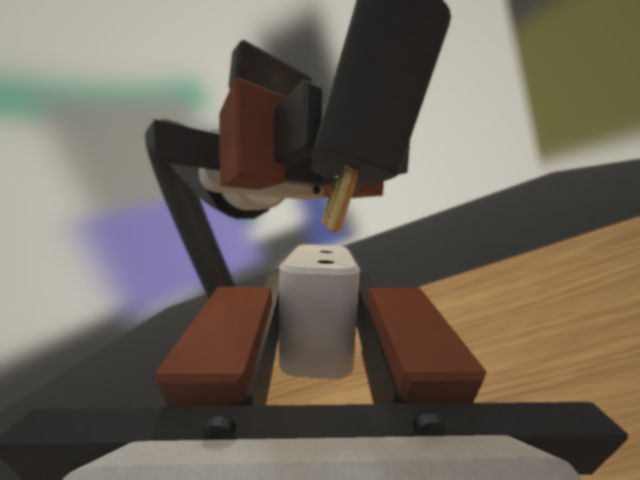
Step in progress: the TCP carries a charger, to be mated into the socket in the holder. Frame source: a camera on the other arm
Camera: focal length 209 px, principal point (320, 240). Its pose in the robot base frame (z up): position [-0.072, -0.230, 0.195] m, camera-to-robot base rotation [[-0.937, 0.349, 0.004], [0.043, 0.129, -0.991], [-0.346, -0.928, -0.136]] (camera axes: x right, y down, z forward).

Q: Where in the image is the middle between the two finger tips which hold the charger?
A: (368, 135)
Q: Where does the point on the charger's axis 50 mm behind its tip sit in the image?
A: (378, 66)
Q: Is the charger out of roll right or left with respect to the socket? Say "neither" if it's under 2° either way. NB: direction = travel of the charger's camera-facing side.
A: right
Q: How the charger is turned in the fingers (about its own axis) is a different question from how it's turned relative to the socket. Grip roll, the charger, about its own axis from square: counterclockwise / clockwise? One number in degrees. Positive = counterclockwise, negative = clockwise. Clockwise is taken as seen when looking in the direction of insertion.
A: -31
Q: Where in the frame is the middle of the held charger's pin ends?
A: (328, 228)
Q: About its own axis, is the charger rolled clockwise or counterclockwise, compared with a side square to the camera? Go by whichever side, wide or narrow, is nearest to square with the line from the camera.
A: counterclockwise
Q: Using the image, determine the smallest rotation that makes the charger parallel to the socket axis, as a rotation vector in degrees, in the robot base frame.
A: [1, 15, 0]
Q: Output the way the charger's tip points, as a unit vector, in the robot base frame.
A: [0.60, -0.02, -0.80]
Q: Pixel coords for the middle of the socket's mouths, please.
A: (326, 256)
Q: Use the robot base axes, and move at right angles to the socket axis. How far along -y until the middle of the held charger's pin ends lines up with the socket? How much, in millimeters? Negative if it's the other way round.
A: 12.1
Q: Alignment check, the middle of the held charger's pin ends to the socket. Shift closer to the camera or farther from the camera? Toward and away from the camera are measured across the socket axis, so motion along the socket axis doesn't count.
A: farther
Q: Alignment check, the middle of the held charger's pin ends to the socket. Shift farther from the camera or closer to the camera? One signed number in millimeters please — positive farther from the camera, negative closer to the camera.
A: 12.0
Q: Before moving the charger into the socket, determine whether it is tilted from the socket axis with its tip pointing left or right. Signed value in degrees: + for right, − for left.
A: -15
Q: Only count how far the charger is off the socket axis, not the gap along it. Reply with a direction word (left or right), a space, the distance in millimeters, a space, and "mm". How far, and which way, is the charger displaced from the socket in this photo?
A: right 0.6 mm
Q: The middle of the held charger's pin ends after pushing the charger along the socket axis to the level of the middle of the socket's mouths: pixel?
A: (327, 263)
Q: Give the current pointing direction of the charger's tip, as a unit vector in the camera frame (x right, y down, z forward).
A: [-0.29, 0.95, 0.13]
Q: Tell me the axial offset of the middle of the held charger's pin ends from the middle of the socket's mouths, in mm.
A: 11.9 mm
